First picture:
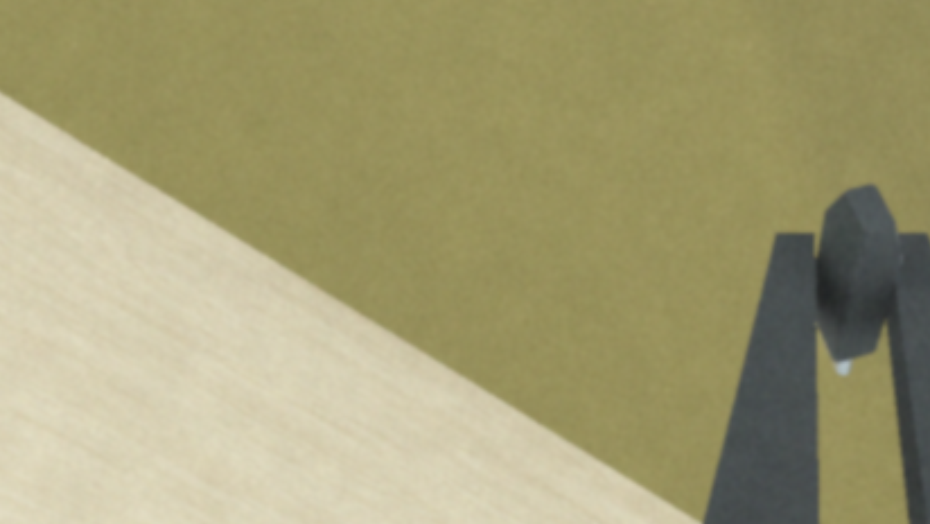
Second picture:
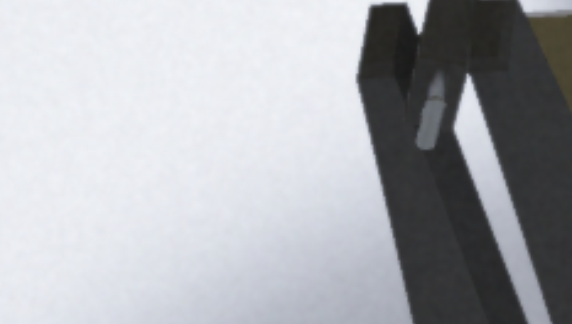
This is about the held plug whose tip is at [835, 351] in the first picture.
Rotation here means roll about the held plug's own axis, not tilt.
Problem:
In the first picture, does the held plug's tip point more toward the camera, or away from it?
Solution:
Away

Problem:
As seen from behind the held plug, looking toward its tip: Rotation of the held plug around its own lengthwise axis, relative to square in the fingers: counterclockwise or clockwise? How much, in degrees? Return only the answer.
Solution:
21 deg counterclockwise
